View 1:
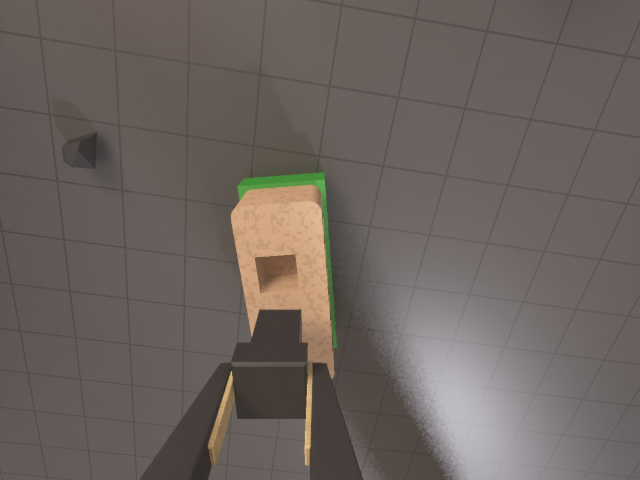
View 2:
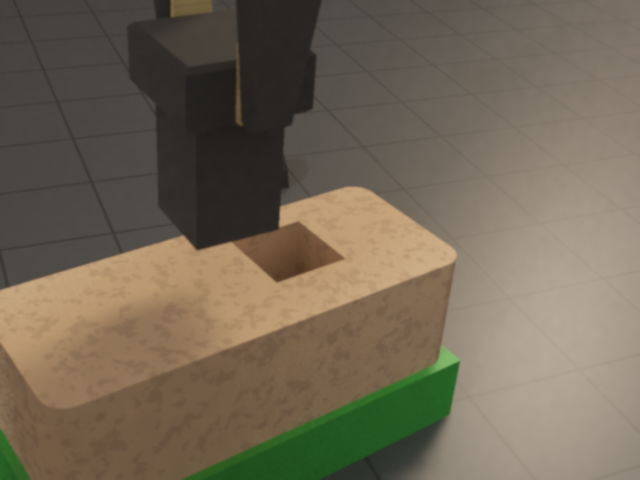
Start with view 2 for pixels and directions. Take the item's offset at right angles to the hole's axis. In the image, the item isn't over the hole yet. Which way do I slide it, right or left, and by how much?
Right, 15 mm

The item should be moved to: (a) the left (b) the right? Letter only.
b

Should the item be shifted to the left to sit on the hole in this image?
No

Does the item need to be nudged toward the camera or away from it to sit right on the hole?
Away from it

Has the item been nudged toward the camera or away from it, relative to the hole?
Toward it

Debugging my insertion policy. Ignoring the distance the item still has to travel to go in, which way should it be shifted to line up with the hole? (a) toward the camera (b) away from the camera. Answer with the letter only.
b

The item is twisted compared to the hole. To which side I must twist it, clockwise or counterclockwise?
Counterclockwise

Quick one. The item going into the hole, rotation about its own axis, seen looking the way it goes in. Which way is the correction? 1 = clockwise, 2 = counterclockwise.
2

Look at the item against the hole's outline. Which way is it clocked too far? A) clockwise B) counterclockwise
A
